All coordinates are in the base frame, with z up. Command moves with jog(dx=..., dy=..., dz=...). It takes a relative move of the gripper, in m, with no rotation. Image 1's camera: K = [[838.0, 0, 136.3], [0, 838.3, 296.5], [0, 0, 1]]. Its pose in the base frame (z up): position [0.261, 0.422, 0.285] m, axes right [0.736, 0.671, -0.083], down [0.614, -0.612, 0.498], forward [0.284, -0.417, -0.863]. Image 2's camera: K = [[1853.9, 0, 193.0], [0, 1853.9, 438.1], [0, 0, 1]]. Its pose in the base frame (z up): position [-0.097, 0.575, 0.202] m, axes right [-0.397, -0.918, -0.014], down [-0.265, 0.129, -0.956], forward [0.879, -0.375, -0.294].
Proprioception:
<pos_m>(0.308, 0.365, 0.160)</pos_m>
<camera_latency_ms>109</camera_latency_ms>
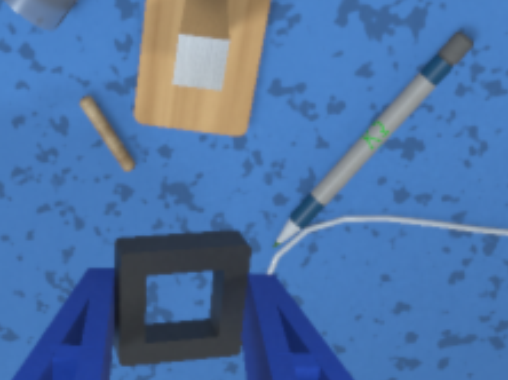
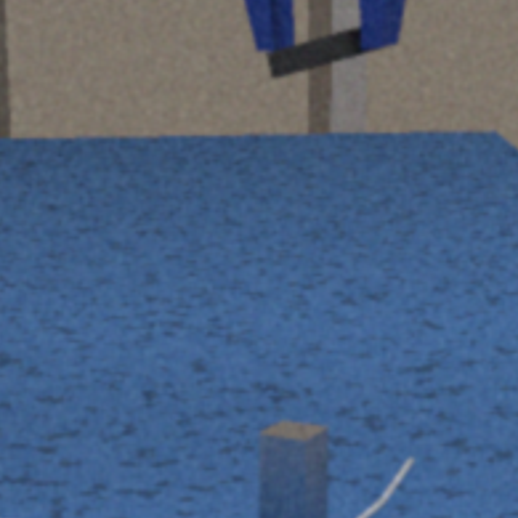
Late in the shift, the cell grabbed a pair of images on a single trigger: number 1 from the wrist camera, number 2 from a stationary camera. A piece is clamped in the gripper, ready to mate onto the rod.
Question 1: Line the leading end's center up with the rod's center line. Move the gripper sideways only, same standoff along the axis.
jog(dx=-0.010, dy=0.014, dz=0.000)
